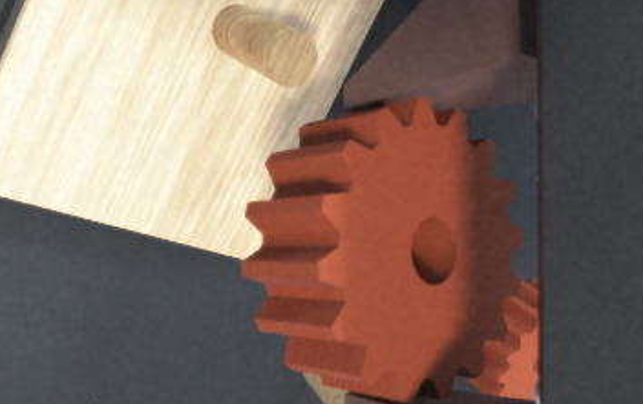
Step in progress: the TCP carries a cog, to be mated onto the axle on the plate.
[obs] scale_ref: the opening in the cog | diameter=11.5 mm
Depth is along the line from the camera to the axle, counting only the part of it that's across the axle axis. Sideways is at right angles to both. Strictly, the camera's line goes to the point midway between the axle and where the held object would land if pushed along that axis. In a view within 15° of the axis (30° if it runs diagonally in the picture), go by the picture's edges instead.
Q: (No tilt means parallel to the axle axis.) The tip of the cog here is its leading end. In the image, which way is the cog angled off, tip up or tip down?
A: Tip down

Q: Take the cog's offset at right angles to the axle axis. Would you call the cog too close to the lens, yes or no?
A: No

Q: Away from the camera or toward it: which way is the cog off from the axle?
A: away

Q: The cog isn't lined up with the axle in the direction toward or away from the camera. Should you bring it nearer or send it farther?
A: Nearer

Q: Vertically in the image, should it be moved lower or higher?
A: Higher

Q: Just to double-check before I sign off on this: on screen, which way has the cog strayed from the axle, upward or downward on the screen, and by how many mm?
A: Downward, 25 mm
